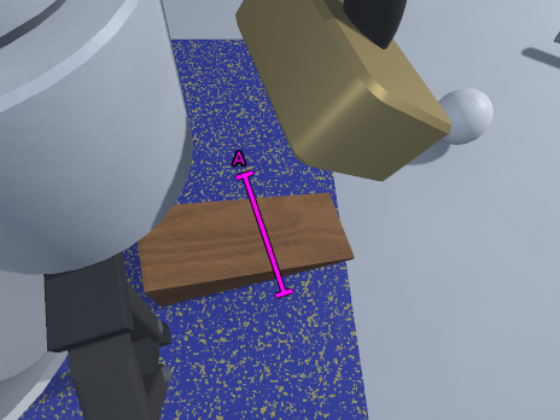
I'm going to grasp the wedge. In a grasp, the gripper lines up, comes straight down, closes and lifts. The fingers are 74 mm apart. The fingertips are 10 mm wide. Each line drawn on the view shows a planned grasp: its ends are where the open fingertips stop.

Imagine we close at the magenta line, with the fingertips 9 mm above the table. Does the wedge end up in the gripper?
Yes
